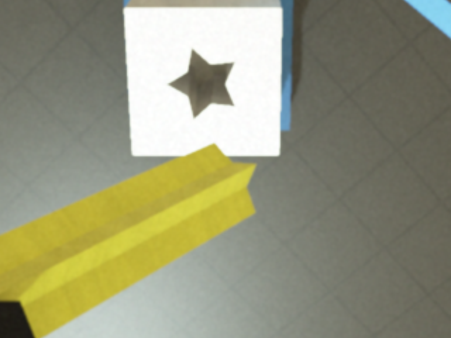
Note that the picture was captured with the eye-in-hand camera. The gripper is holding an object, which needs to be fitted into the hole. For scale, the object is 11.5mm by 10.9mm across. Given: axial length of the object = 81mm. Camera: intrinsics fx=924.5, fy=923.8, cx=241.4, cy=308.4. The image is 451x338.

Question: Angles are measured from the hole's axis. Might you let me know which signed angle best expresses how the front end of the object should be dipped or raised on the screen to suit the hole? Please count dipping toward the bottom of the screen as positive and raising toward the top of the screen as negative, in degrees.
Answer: -2°
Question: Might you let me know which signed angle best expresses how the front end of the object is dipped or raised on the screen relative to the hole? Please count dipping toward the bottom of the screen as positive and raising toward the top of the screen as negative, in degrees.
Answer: +2°
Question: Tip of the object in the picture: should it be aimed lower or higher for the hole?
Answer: higher
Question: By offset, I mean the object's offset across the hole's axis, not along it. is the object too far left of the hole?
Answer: no
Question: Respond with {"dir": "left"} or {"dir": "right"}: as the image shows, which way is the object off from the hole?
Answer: {"dir": "right"}
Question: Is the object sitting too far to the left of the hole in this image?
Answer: No
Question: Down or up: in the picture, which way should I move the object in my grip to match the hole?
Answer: up
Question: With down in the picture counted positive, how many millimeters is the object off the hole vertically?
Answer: 2.2 mm
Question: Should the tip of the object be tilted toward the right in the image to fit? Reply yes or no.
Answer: no
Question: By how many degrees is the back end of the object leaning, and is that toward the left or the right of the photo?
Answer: 30°, toward the left.
